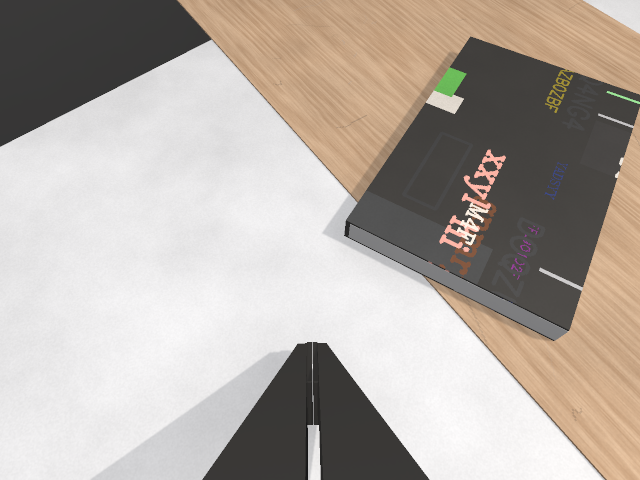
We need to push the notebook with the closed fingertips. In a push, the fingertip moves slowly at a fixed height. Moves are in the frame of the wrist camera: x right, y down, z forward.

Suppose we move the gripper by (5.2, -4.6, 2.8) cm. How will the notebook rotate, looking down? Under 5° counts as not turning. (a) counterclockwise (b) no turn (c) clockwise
b

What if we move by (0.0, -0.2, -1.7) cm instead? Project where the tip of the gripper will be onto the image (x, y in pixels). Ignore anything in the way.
(311, 370)

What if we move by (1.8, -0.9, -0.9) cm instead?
(367, 341)
